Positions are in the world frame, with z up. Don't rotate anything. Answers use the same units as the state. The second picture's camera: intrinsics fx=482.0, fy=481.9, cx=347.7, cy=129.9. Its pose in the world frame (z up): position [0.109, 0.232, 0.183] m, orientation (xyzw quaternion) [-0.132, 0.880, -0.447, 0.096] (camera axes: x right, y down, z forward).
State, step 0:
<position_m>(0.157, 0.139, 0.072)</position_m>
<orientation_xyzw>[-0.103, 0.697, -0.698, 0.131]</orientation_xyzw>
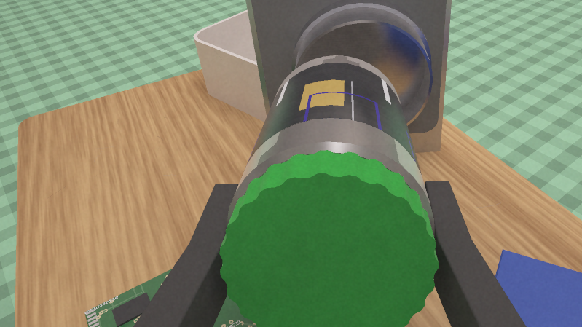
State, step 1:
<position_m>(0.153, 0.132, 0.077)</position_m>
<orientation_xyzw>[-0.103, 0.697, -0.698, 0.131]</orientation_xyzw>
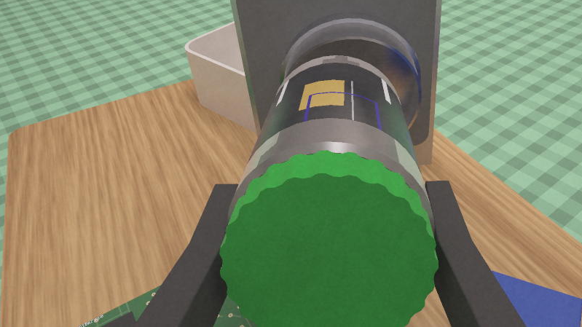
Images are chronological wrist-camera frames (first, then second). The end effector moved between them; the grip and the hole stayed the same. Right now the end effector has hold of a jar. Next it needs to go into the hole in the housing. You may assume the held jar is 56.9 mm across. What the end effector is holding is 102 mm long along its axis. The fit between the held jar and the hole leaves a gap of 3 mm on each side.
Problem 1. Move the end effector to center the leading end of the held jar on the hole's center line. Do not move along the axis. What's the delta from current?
(-0.006, -0.002, -0.001)

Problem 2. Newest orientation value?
[-0.103, 0.697, -0.698, 0.131]
